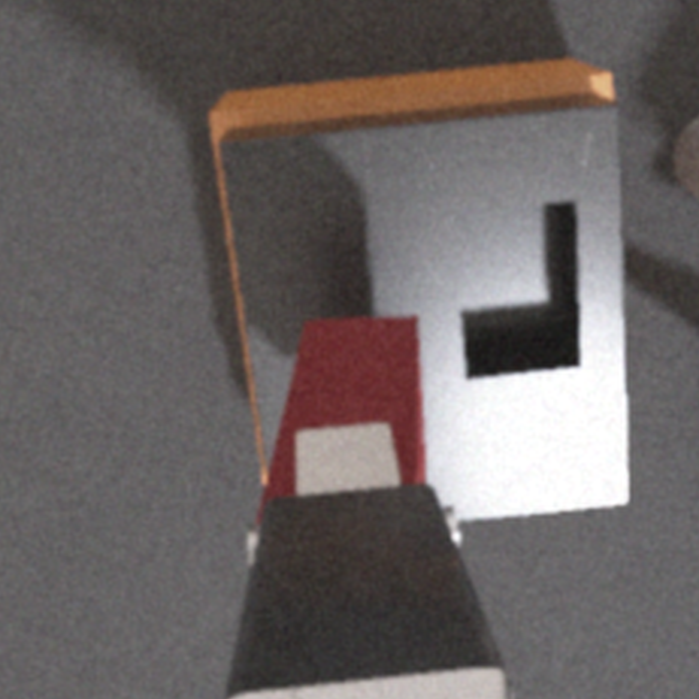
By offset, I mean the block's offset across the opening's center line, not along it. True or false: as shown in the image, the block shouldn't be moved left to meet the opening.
True
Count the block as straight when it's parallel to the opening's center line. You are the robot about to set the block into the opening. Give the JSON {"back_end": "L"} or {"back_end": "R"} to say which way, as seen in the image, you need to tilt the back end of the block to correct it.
{"back_end": "R"}
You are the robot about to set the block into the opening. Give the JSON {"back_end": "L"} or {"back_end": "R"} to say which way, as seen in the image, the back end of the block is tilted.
{"back_end": "L"}
